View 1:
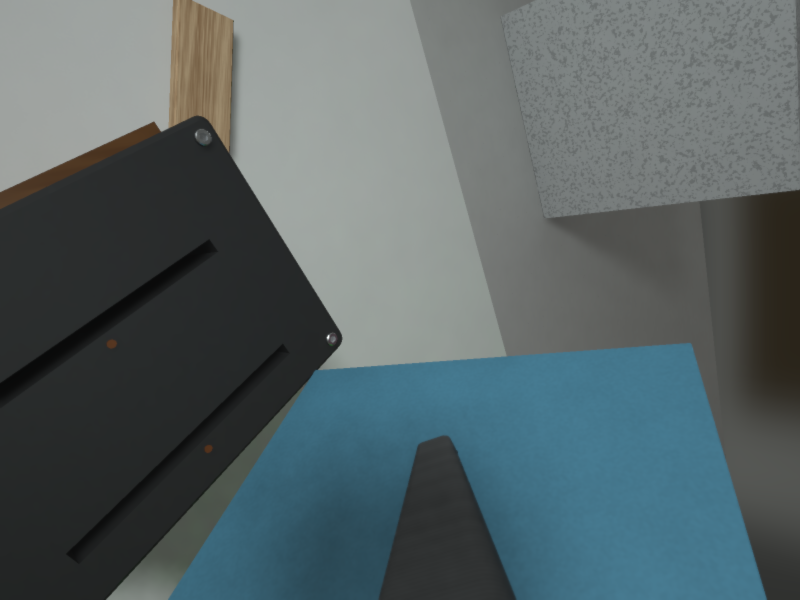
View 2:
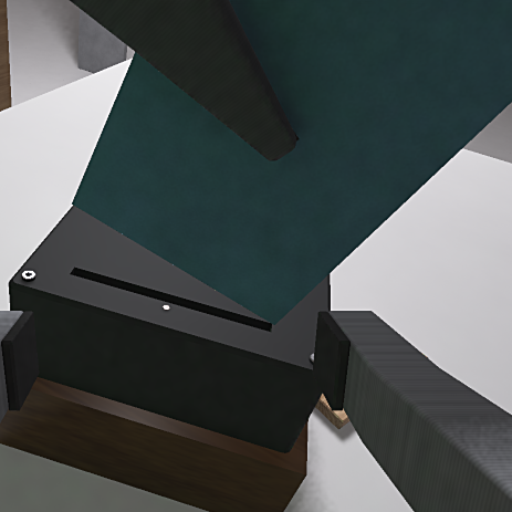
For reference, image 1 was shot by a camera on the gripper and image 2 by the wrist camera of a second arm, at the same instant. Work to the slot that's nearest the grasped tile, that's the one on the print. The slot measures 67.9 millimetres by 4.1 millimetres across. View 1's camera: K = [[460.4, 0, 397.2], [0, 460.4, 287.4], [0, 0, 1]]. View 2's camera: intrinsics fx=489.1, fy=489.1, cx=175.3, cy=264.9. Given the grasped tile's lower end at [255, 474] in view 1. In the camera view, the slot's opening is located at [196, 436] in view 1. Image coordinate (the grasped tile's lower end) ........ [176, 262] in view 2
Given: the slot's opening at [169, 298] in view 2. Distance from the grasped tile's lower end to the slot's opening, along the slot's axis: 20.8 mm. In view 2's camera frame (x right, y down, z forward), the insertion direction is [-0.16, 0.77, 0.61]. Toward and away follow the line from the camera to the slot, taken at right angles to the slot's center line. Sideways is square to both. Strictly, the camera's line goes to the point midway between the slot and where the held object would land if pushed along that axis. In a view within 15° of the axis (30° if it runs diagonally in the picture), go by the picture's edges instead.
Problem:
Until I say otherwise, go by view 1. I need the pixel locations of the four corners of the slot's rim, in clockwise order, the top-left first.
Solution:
[65, 554], [282, 343], [289, 353], [79, 564]

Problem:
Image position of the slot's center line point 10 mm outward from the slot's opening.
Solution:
[214, 445]

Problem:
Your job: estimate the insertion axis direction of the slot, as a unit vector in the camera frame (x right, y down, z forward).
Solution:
[-0.72, 0.00, 0.69]

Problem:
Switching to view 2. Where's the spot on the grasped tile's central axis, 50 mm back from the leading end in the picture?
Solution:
[275, 122]

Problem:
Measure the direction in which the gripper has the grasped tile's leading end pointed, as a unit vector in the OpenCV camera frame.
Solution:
[-0.43, 0.61, 0.66]

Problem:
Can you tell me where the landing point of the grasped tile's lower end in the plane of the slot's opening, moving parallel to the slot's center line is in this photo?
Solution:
[166, 314]

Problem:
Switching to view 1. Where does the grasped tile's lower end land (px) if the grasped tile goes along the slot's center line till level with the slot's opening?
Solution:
[215, 452]

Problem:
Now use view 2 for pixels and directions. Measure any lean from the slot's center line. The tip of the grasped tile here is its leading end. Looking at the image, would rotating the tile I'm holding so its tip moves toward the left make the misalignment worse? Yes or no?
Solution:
Yes

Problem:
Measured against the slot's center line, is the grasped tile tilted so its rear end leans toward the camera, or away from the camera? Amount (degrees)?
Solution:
toward, 6.0°

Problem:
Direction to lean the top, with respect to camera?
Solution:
Away from the camera.

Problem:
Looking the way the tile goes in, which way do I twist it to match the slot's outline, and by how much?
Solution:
Counterclockwise, 2.0°

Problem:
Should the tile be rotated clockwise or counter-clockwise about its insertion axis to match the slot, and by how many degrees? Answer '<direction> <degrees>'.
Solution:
counter-clockwise 2.0

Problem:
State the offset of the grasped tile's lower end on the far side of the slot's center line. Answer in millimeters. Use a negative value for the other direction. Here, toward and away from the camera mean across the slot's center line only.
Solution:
-7

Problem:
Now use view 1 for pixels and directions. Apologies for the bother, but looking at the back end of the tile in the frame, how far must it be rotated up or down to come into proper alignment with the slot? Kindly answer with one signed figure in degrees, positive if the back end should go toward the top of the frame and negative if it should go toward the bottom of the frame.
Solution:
-16.4°

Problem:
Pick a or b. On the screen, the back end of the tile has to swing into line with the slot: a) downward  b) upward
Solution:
a
